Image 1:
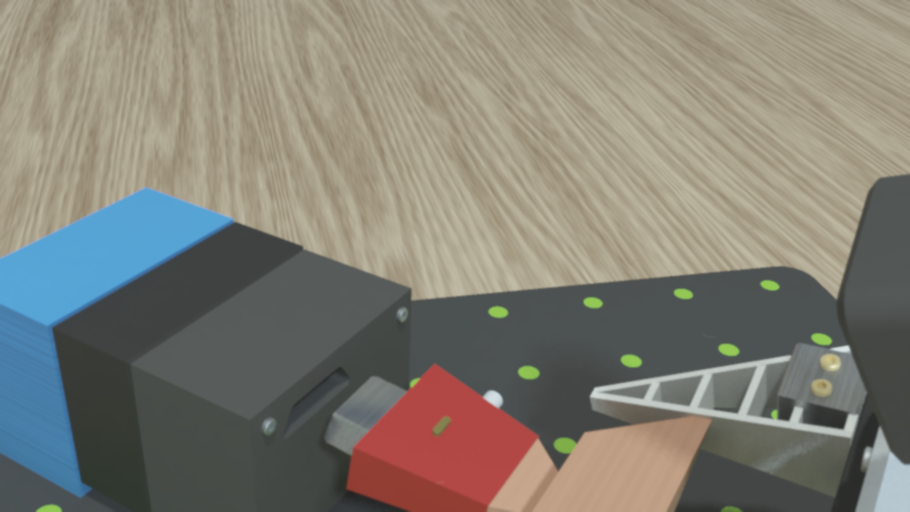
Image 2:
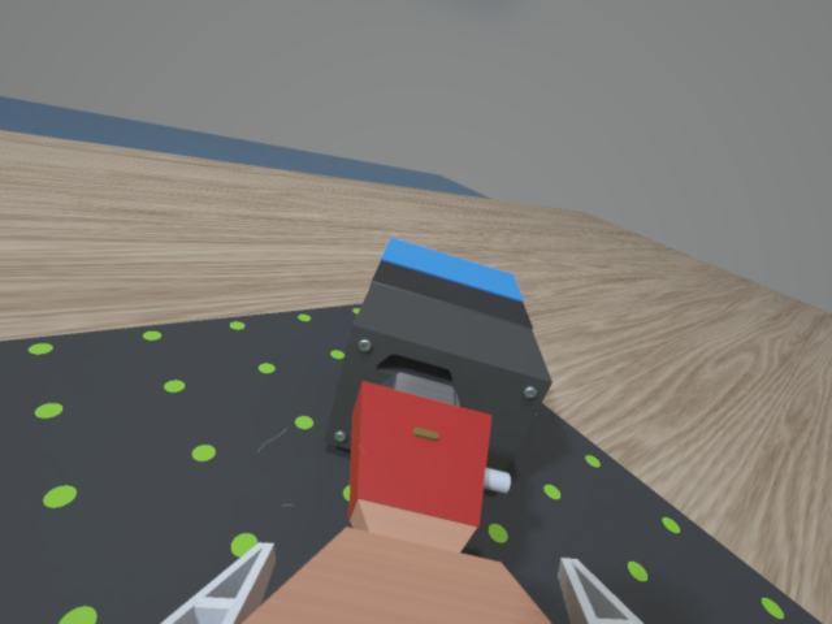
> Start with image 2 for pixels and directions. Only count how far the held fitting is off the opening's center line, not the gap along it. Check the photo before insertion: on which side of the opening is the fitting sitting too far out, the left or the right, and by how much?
The right, 2.3 mm
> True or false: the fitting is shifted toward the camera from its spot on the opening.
True
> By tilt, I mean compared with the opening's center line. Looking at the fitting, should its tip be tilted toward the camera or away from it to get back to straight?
away
